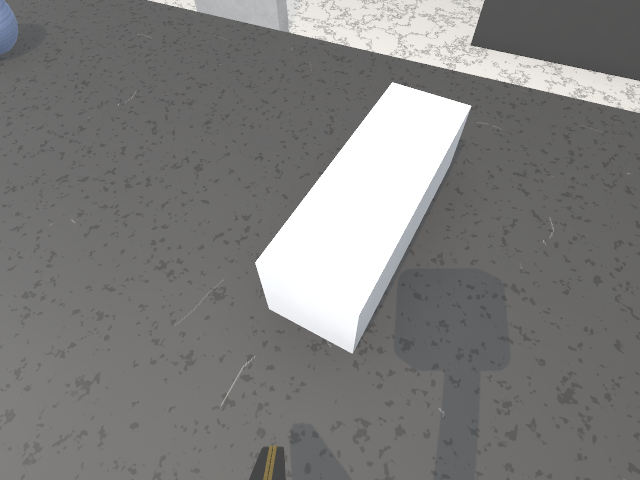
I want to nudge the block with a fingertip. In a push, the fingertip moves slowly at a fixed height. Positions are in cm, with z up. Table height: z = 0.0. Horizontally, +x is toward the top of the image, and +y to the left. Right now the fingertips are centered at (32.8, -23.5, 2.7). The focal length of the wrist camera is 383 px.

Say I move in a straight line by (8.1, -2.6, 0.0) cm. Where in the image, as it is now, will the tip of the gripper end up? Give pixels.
(340, 259)

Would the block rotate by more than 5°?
No

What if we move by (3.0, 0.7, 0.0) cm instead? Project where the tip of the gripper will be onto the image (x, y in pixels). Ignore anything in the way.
(262, 366)

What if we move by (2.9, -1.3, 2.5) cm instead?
(309, 348)
